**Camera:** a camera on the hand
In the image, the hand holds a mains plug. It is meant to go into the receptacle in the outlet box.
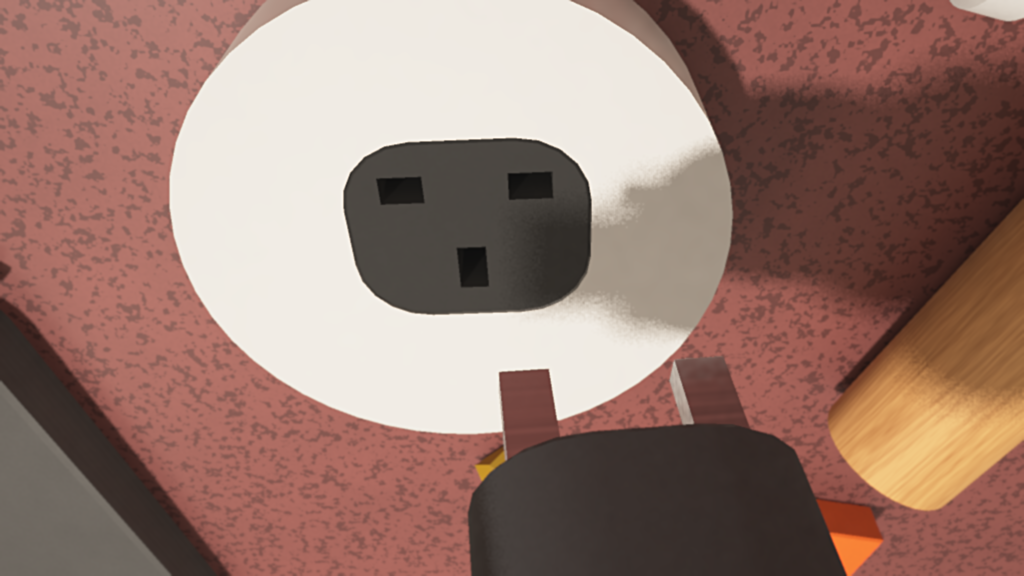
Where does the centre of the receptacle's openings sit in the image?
(469, 234)
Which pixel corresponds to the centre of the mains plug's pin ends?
(603, 416)
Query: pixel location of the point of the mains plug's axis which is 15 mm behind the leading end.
(624, 517)
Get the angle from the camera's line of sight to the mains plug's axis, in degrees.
55
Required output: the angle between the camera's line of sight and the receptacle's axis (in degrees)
36
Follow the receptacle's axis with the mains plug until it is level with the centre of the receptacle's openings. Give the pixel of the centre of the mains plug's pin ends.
(581, 232)
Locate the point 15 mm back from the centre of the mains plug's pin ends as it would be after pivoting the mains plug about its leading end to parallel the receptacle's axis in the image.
(614, 512)
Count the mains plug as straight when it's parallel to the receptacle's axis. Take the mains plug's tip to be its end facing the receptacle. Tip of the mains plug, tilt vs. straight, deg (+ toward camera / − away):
5°
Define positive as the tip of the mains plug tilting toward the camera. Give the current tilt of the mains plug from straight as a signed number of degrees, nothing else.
5
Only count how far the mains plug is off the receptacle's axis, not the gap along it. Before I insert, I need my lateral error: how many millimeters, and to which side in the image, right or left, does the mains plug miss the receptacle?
19.7 mm, right
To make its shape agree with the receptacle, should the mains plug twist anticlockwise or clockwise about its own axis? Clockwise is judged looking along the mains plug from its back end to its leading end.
anticlockwise
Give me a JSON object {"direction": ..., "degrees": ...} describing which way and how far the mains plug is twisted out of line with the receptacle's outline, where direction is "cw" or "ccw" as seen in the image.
{"direction": "cw", "degrees": 3}
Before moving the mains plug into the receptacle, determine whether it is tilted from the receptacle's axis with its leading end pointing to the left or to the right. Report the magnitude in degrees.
5° left
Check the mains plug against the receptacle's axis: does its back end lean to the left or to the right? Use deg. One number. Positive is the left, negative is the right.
-5
